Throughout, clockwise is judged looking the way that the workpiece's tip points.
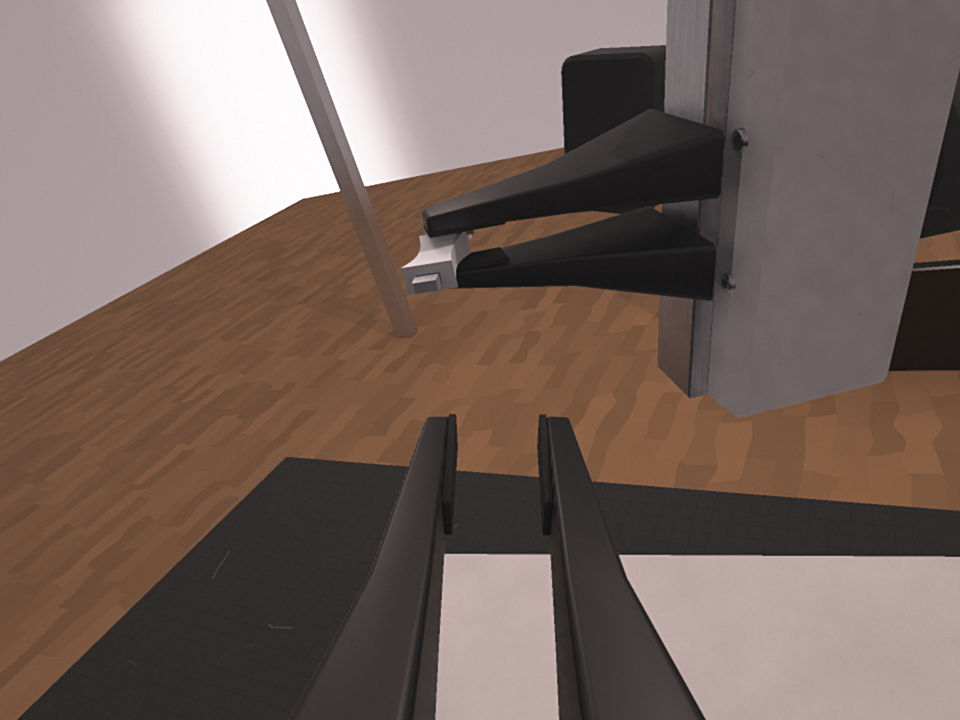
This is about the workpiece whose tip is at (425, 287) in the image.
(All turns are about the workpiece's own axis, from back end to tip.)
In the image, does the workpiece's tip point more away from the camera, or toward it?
Toward
